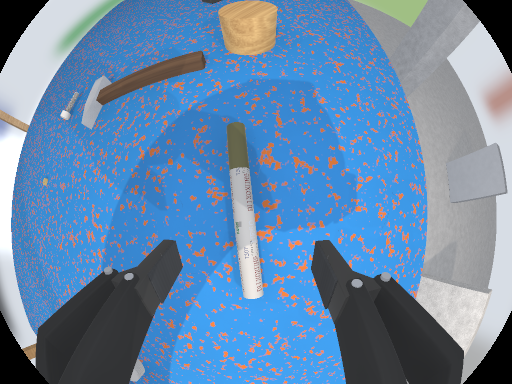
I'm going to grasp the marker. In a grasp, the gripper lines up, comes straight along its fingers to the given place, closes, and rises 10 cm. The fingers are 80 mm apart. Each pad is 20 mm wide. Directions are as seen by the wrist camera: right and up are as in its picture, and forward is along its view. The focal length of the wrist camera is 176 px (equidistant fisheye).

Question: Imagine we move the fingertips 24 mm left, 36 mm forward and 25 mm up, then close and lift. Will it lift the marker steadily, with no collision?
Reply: Yes

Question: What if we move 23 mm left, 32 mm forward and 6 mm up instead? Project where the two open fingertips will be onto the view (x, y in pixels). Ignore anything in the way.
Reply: (169, 231) and (269, 233)

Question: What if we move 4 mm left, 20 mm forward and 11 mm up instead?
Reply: (184, 229) and (298, 229)

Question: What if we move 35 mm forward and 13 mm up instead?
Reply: (196, 224) and (299, 223)

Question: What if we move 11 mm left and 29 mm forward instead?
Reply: (181, 240) and (286, 242)

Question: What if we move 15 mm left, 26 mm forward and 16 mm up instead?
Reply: (173, 221) and (281, 222)

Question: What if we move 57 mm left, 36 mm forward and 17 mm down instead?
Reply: (143, 252) and (225, 260)
